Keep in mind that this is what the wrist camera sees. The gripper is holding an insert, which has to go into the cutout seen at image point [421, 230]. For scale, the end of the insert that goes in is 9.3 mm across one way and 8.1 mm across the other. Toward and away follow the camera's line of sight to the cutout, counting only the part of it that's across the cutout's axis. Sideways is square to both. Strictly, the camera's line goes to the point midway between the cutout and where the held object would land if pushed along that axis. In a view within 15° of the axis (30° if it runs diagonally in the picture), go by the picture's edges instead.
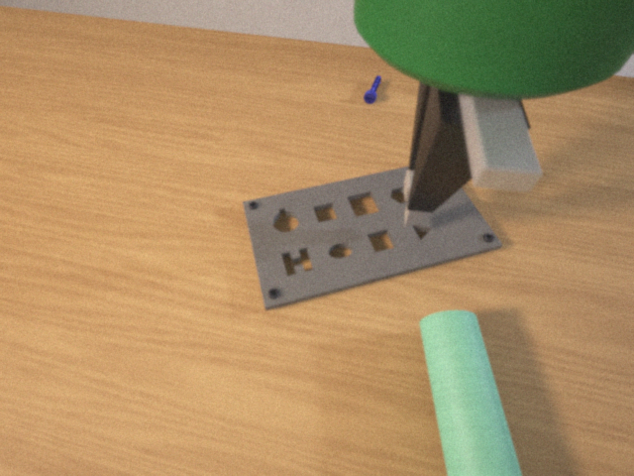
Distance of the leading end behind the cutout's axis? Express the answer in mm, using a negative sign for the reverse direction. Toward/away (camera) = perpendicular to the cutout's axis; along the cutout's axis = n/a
-6
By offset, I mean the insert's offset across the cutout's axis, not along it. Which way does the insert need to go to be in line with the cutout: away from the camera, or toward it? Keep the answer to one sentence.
It needs to go away from the camera.
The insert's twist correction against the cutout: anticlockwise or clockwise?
The twist correction is anticlockwise.
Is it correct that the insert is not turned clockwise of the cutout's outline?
No
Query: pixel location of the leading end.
x=410, y=220
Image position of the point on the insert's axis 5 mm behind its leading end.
x=412, y=213
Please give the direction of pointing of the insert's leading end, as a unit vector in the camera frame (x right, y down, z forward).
[0.02, 0.61, 0.79]
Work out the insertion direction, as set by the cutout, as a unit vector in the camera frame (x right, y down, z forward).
[0.00, 0.57, 0.82]
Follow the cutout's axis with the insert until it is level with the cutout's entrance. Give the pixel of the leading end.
x=405, y=234
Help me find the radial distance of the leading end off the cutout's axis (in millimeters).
9
